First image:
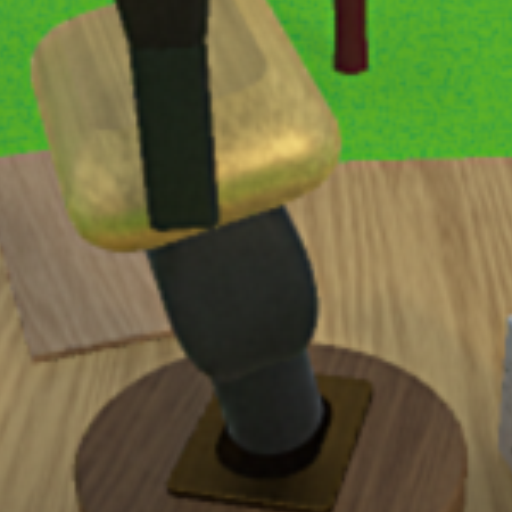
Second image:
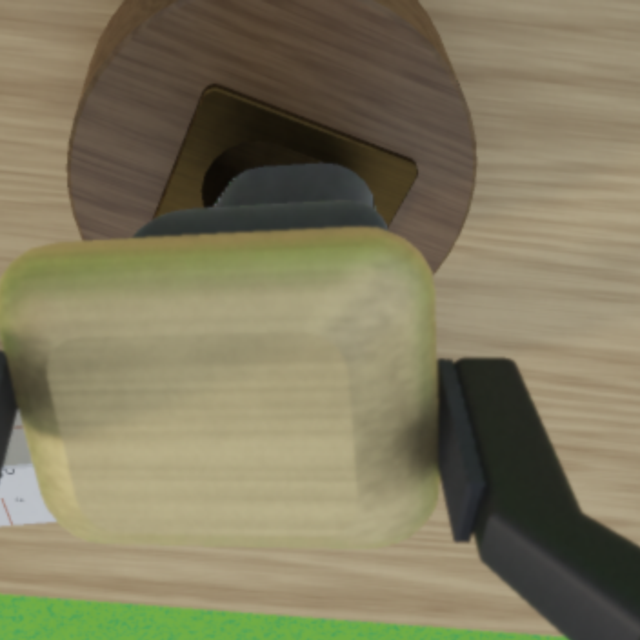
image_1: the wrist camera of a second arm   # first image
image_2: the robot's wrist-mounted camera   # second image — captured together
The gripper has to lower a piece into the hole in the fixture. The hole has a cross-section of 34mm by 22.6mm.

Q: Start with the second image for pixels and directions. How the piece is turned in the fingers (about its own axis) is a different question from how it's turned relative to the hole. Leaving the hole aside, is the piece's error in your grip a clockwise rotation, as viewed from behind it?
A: No
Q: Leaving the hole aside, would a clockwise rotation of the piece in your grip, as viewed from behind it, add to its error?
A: No
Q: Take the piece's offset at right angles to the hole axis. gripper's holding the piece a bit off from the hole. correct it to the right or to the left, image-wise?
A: to the left
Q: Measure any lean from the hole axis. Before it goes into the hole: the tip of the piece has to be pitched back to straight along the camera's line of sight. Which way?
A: Toward the lens
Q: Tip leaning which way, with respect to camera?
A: Away from the camera.
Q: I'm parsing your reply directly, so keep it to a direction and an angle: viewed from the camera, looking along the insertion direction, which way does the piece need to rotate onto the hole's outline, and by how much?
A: clockwise 30°
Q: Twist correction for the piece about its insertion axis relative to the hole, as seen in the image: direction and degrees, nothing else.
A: clockwise 30°
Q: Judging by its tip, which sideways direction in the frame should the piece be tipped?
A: Left
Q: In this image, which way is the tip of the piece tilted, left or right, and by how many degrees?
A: Right, 10 degrees
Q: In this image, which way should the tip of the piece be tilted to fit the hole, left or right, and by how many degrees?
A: Left, 10 degrees
